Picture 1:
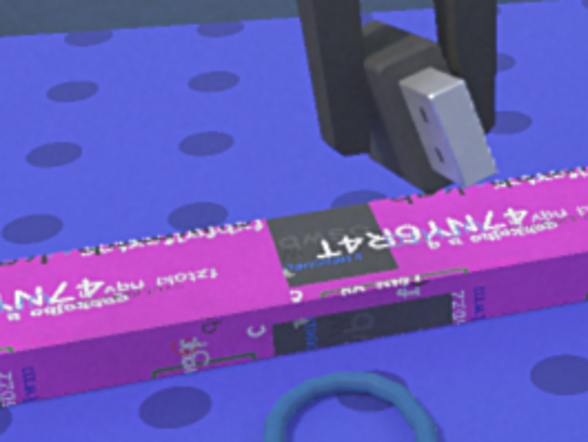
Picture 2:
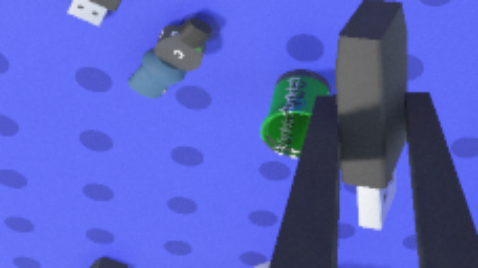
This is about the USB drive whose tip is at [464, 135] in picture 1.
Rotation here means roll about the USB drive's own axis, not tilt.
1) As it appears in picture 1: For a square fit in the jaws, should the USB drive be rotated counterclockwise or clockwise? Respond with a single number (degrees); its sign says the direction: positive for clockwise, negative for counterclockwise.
17
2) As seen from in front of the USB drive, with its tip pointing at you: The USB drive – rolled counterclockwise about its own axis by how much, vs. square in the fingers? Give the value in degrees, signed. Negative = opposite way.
17
